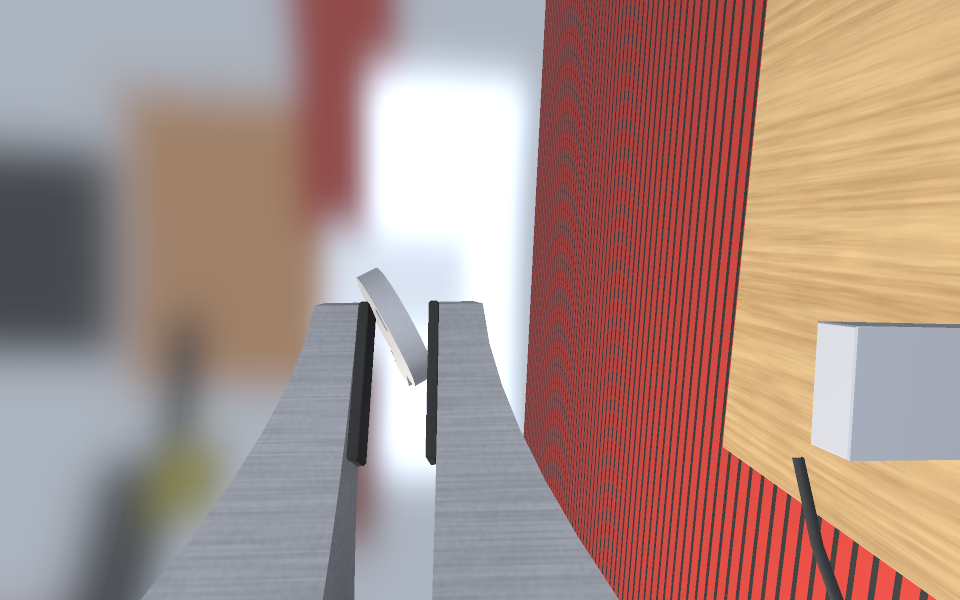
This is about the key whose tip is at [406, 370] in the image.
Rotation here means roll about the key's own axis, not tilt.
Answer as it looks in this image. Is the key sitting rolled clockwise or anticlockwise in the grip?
anticlockwise
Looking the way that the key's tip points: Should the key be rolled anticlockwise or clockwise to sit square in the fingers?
clockwise
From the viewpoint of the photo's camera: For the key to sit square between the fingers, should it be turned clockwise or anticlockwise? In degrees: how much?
clockwise, 30°
